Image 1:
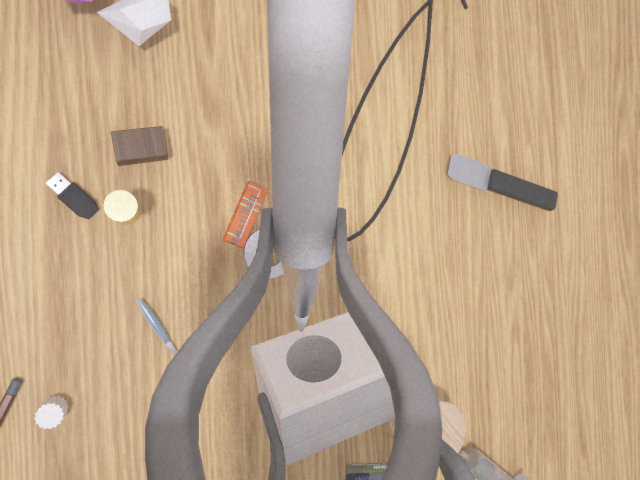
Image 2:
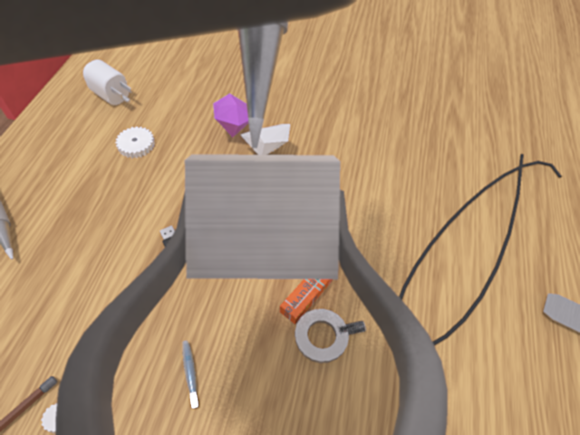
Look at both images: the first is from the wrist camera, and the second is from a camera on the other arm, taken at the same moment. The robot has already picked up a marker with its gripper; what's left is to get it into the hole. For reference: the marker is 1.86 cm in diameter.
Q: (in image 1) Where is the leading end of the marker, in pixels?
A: [301, 329]

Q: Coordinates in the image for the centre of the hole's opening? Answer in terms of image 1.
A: [313, 357]

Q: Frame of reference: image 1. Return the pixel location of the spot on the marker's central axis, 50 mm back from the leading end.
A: [304, 224]

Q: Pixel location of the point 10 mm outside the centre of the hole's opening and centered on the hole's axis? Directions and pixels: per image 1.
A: [313, 340]

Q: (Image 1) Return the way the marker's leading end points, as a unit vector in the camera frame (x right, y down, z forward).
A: [-0.04, 0.75, 0.66]

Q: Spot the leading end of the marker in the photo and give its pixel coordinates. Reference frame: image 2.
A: [254, 147]

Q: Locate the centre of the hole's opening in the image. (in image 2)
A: [253, 157]

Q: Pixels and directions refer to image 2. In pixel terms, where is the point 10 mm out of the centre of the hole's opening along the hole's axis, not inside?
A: [253, 126]

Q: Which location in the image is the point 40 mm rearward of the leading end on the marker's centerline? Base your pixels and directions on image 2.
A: [260, 30]

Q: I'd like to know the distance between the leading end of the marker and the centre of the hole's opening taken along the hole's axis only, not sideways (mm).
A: 4 mm

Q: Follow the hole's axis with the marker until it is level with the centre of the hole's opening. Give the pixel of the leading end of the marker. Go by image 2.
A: [254, 158]

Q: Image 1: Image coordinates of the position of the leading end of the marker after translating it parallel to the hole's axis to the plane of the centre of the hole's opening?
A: [301, 335]

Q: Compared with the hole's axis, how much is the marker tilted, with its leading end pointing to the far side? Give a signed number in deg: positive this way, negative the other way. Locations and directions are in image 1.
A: 0

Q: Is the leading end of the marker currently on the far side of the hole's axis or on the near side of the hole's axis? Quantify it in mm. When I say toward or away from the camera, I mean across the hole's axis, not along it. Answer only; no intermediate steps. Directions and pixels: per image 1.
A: far side, 10 mm

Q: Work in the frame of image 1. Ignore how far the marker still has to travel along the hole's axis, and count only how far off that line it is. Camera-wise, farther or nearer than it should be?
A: Farther

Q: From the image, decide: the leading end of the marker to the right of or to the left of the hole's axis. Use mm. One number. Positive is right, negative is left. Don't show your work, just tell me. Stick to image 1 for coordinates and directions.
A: -4

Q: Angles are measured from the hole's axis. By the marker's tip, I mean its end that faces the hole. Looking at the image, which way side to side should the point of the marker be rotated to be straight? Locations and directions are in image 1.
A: Right

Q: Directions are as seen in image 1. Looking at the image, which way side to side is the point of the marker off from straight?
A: Left
